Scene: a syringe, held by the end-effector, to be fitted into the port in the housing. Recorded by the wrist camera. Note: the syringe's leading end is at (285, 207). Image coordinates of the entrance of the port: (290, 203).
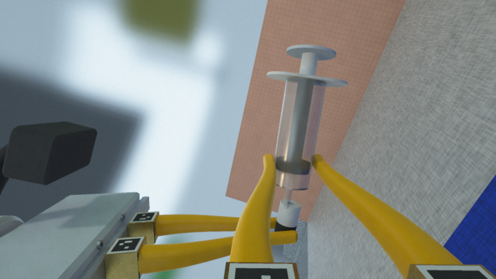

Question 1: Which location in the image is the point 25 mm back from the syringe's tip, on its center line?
(292, 169)
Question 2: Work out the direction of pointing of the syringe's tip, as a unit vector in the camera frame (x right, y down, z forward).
[-0.13, 0.98, 0.13]
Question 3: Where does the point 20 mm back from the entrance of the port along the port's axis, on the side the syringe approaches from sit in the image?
(296, 175)
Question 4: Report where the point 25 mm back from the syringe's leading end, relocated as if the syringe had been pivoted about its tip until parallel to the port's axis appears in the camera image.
(293, 169)
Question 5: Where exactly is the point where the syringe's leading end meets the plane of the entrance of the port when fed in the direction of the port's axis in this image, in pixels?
(285, 211)
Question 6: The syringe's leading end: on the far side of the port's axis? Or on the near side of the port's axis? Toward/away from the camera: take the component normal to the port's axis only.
near side
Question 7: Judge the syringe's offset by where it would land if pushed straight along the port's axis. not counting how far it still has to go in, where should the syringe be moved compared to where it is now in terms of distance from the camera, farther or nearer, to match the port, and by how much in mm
farther, 16 mm
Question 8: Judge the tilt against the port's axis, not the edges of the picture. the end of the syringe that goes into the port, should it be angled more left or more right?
left
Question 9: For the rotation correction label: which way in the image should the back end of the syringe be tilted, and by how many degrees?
Right, 3°
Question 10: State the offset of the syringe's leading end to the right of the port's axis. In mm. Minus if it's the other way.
-3
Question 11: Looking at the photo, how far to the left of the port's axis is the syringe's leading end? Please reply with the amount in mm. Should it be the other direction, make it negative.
+3
